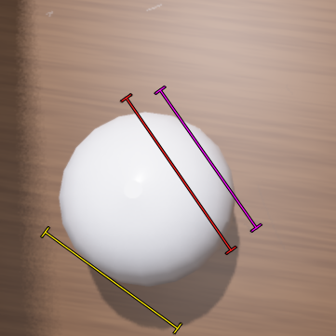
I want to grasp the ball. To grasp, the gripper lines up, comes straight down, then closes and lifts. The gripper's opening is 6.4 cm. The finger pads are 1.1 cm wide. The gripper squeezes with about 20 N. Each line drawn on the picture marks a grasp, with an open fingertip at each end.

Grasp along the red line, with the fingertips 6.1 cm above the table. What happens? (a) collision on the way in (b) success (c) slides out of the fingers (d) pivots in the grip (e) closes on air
c
